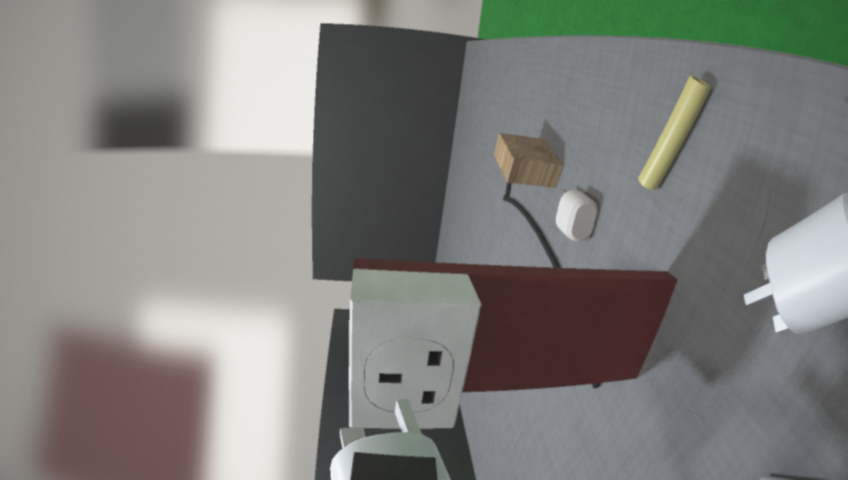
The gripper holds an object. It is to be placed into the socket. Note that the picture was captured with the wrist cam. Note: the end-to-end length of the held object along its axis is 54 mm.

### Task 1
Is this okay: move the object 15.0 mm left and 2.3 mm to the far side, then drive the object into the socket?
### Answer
No. That move goes the wrong way. Tilt the object's back end 11 deg left and 3 deg to the near side, pivoting on its tip. Move the object 15.0 mm right and 2.3 mm to the far side. Then slide it straight in.
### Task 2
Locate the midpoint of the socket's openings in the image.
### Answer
(408, 378)
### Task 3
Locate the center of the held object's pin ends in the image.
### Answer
(372, 428)
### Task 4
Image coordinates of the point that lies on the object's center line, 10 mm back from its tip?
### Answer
(378, 449)
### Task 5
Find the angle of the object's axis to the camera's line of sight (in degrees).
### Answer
52 deg
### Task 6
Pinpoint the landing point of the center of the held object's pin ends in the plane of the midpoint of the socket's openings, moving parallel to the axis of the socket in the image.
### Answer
(371, 376)
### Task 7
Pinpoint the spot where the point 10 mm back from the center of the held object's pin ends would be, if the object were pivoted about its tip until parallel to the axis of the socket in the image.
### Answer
(372, 449)
